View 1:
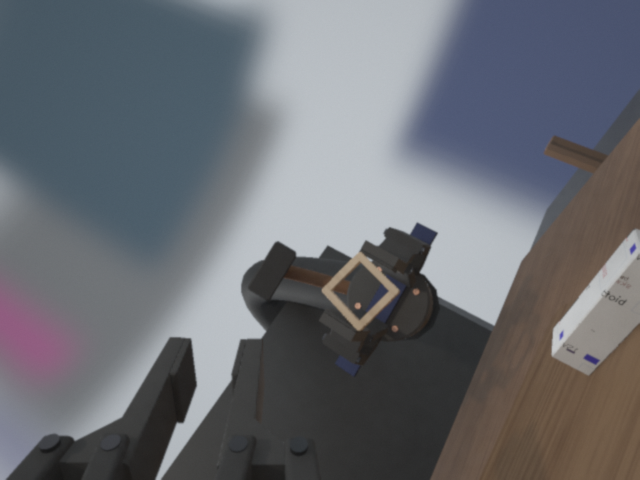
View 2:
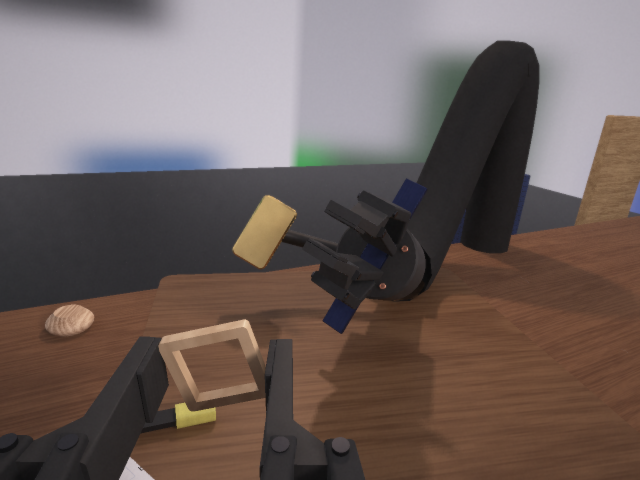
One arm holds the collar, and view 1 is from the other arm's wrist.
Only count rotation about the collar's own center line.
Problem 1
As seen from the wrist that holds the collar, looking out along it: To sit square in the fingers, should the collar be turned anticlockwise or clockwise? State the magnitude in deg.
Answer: 15° clockwise

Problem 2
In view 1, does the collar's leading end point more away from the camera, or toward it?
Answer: toward

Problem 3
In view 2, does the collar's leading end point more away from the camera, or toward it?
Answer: away

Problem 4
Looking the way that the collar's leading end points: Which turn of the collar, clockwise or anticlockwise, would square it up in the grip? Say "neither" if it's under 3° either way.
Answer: clockwise

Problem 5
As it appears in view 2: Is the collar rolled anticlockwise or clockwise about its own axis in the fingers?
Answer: anticlockwise

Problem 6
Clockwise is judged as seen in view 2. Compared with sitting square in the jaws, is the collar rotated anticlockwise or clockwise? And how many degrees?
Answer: 15° anticlockwise
